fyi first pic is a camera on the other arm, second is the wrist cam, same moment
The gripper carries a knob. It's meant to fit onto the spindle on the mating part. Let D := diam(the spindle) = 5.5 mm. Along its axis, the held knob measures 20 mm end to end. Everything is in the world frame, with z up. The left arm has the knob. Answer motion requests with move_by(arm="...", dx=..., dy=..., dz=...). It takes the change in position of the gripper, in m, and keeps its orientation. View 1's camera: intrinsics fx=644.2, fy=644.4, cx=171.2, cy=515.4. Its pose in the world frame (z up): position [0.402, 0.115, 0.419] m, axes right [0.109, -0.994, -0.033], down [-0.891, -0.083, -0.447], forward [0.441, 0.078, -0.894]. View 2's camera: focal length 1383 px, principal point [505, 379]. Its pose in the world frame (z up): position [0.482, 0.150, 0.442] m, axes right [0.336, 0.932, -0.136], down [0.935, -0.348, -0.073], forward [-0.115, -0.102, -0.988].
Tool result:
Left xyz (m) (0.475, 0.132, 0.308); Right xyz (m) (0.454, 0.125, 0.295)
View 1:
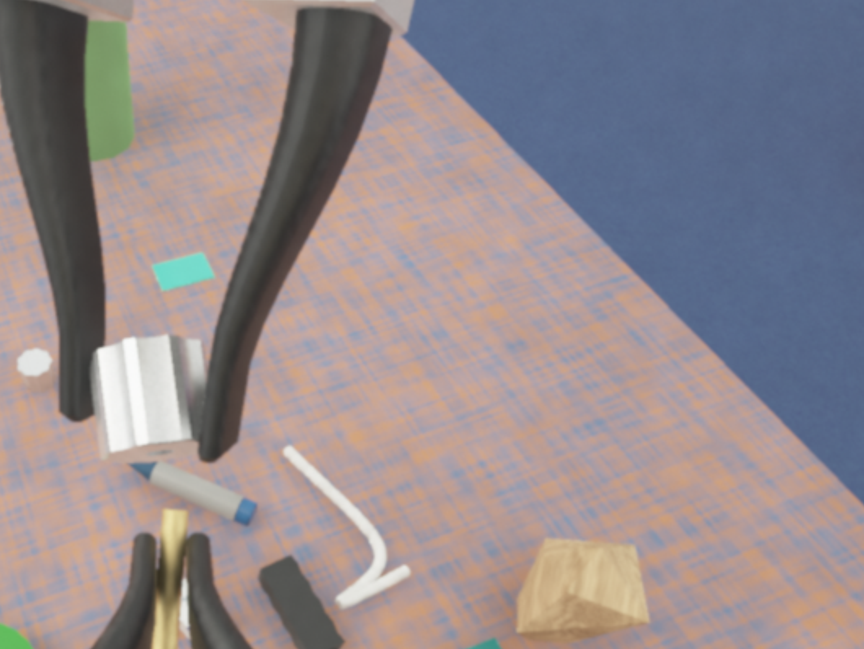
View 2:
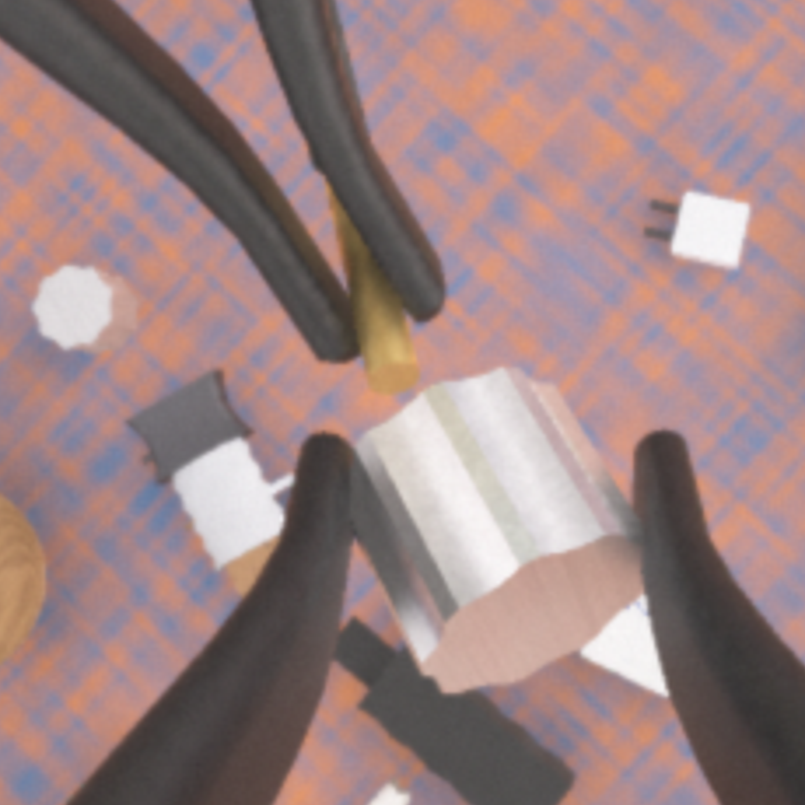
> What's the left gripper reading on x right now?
0.475 m
